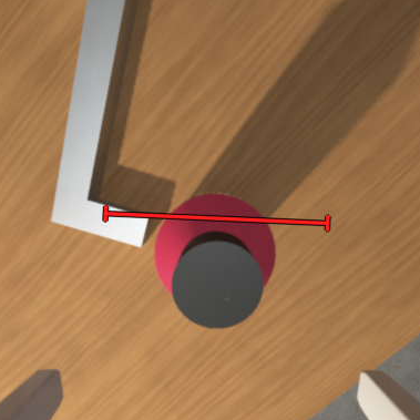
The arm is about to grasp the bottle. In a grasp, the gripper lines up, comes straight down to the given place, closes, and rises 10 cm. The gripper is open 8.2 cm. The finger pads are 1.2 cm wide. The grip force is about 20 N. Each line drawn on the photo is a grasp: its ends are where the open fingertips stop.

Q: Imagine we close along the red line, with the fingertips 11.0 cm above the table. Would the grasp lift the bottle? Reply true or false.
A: false
